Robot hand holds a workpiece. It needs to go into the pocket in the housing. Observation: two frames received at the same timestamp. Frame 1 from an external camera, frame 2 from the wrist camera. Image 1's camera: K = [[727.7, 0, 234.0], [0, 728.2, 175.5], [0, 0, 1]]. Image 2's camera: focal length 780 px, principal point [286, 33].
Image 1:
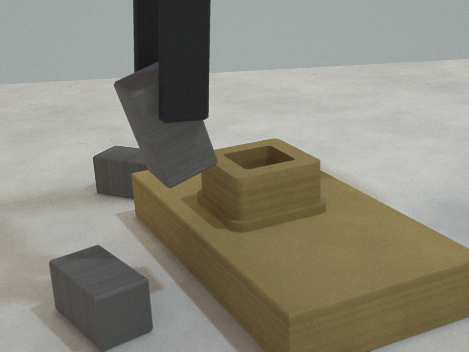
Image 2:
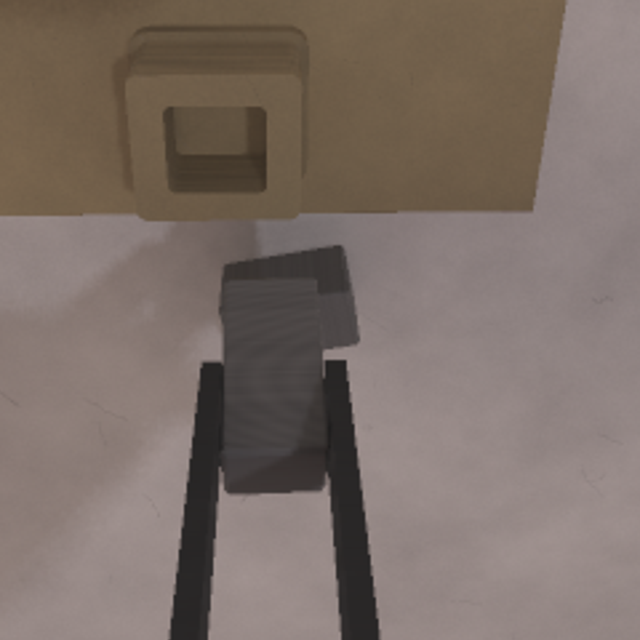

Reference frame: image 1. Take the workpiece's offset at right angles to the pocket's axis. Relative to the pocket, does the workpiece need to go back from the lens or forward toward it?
Back from the lens, 23 mm.
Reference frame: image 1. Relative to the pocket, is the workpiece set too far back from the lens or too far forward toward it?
Too far forward toward the lens, 23 mm.
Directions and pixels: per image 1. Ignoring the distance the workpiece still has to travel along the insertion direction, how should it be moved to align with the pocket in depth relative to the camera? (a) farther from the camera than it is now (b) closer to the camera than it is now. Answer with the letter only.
a
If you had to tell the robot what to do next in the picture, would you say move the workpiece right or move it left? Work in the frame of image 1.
I'd say move it right.
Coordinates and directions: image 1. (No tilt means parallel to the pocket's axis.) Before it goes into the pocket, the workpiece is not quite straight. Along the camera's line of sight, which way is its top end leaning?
Toward the camera
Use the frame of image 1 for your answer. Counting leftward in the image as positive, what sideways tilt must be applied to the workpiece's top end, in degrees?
-15°
